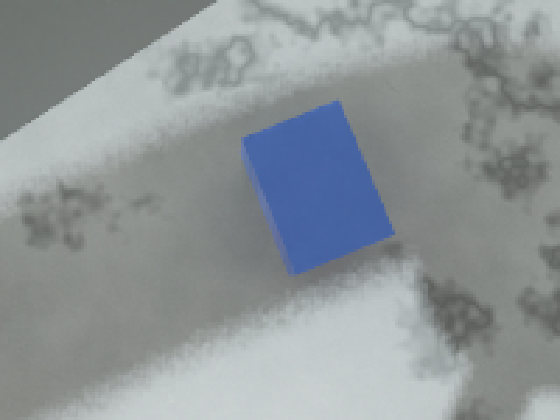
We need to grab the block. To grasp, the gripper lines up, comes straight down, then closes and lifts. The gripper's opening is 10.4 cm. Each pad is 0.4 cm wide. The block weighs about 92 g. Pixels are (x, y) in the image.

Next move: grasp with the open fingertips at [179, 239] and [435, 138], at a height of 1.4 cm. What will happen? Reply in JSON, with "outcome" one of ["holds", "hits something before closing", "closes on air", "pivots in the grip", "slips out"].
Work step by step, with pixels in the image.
Way in: clear.
The fingers overlap it by 4.2 cm from their tips.
Width at the pads: 3.6 cm
Once gripped, the pads press on it head-on.
Weight: about 92 g
Center of mass: [312, 191], 0.2 cm horizontally from the middle of where it's gripped
The pads can hold that.
Answer: {"outcome": "holds"}
